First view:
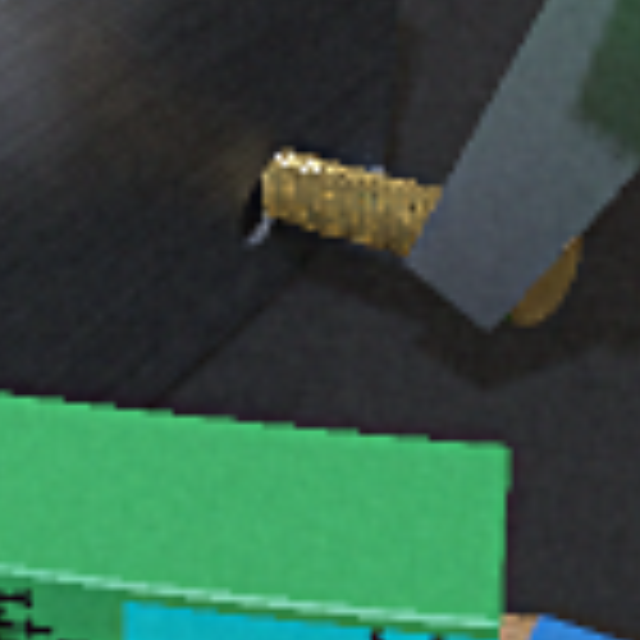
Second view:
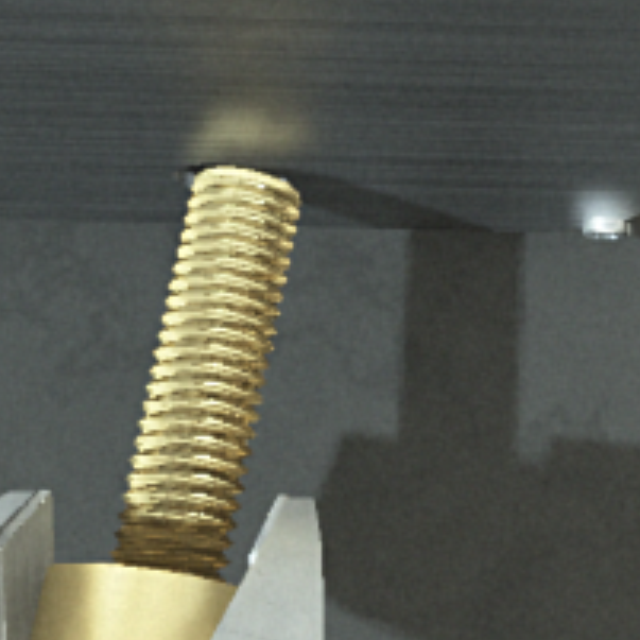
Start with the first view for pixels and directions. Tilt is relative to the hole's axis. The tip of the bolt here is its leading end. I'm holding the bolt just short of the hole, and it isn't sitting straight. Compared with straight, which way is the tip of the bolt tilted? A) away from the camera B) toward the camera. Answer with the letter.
A

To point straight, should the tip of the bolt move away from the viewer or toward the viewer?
toward

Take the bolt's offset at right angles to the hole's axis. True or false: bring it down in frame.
True

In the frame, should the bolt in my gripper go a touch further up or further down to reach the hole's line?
down

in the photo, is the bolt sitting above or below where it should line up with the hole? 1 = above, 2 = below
1

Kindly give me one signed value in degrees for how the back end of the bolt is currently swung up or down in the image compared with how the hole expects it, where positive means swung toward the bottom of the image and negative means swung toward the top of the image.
-3°

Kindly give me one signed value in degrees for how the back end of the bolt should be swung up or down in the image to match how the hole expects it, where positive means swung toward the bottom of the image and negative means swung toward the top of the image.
+3°
